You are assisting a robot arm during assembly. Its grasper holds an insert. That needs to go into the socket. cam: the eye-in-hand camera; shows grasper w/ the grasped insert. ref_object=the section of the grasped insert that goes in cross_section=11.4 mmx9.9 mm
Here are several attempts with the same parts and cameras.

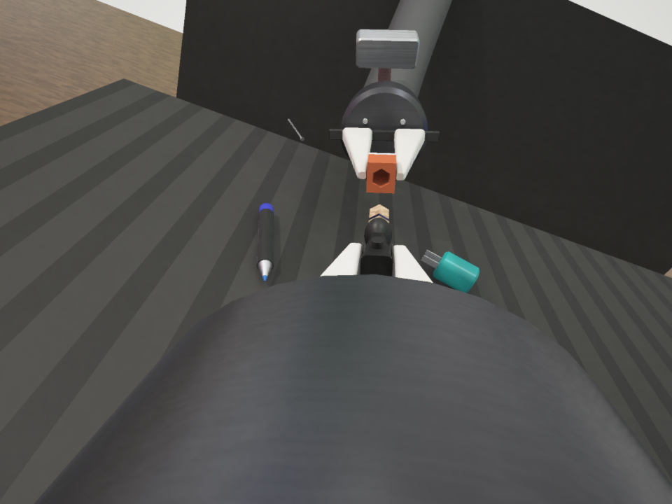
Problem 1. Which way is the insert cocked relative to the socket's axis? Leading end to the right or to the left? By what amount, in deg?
0 degrees
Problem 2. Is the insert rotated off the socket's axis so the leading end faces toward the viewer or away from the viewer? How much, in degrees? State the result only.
0 degrees

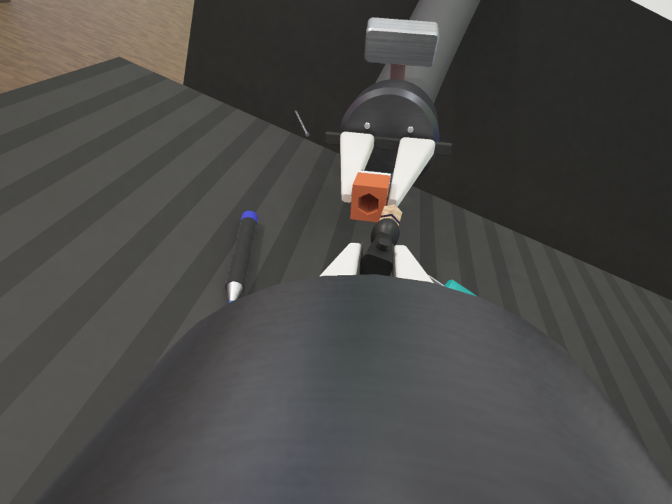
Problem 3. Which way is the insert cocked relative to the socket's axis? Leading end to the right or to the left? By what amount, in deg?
3 degrees right
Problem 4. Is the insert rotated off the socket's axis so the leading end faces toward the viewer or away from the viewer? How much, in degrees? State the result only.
0 degrees

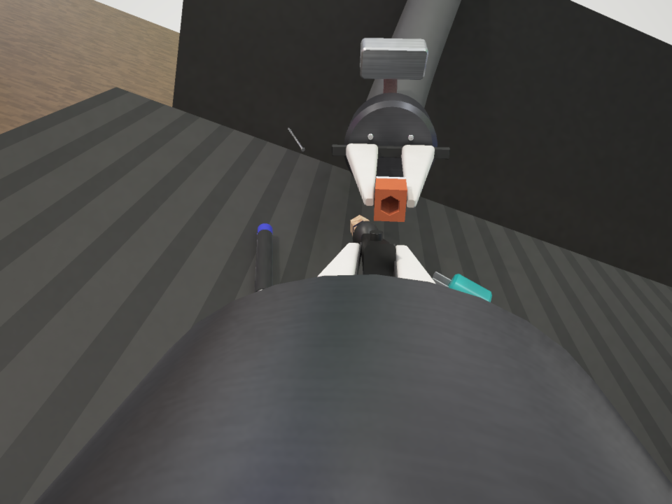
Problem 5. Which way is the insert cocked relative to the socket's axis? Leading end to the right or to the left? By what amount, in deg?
11 degrees left
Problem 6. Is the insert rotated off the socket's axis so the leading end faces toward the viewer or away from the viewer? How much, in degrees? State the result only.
11 degrees away

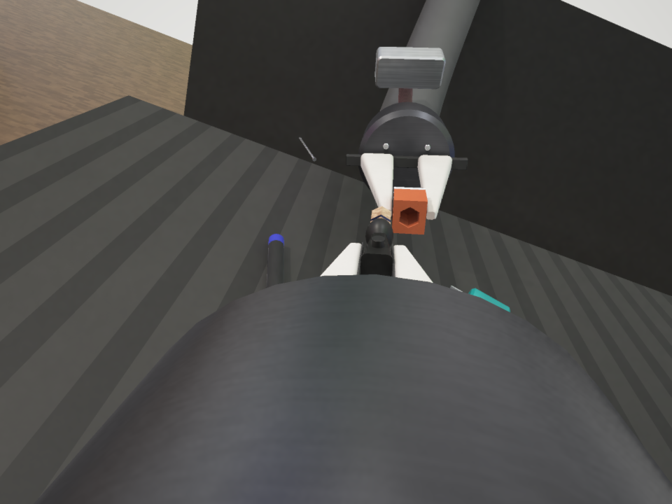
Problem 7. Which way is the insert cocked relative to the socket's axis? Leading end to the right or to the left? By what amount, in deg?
0 degrees
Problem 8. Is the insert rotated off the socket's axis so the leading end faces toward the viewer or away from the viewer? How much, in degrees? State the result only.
0 degrees

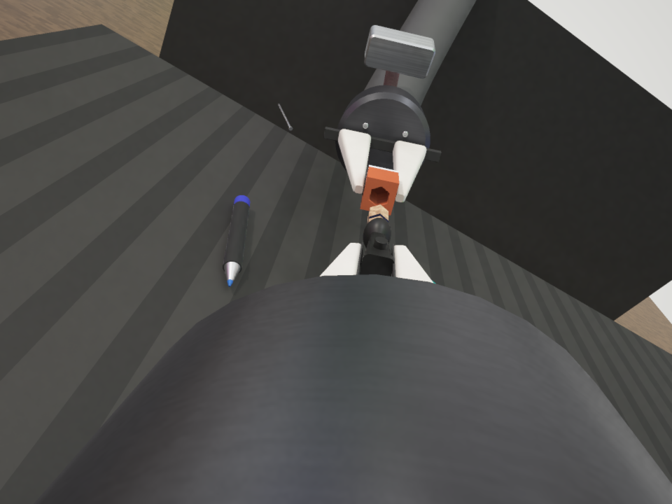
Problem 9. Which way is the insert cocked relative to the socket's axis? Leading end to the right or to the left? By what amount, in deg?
0 degrees
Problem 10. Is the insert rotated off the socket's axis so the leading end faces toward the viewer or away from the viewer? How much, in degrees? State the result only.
0 degrees

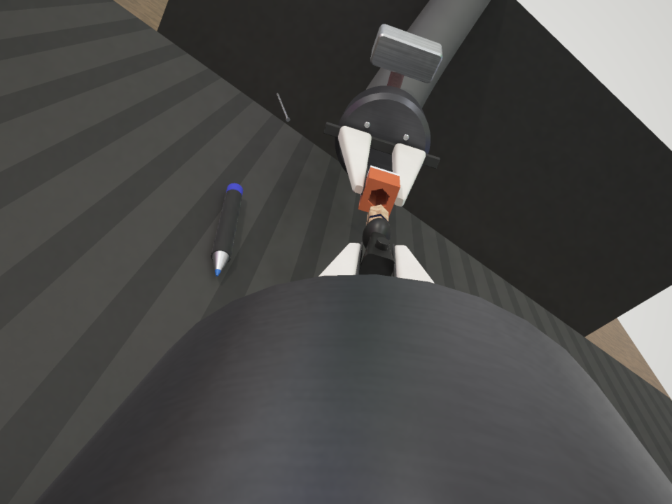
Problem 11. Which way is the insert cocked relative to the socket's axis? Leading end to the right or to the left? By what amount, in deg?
0 degrees
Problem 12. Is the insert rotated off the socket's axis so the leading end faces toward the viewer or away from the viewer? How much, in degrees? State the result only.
0 degrees

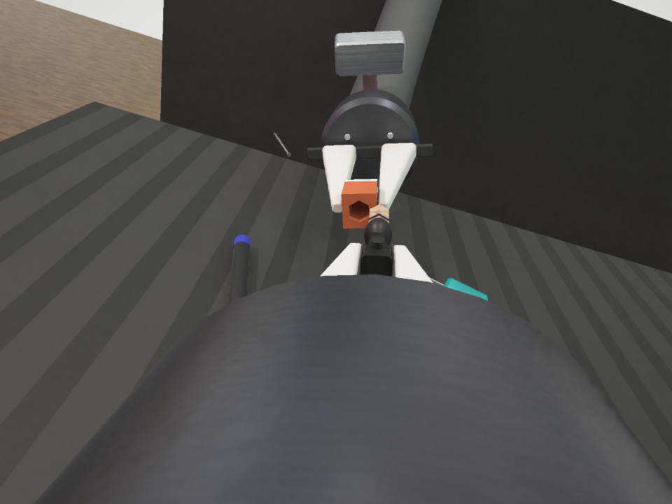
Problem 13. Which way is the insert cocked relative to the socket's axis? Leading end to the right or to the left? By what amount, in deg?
0 degrees
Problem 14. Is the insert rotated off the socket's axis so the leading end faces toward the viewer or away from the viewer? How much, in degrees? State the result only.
0 degrees

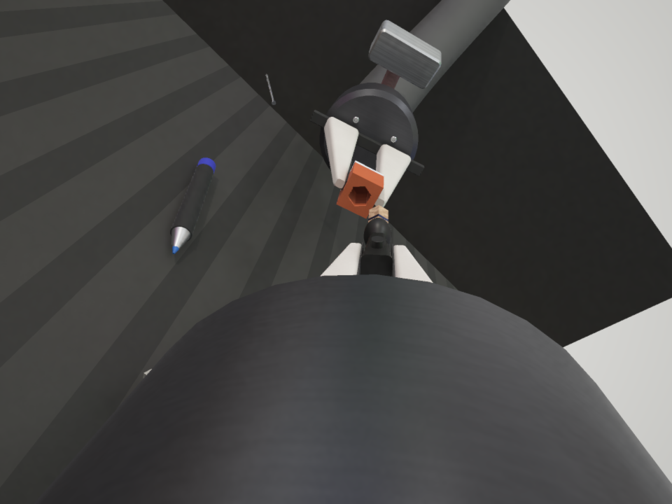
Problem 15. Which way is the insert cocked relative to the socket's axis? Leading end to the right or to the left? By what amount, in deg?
0 degrees
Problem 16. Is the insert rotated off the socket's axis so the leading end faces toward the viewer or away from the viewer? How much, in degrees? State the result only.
0 degrees
